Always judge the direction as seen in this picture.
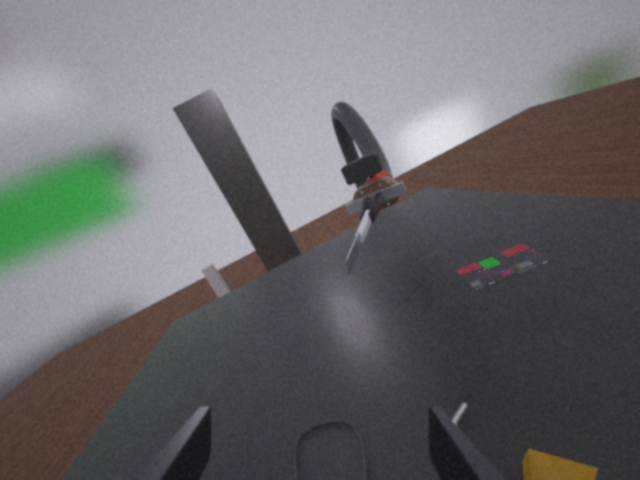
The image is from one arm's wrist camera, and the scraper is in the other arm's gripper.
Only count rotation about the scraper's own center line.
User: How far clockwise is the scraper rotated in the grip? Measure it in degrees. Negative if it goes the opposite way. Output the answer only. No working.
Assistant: 14
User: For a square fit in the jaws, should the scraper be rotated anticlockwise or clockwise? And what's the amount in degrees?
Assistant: 14° anticlockwise
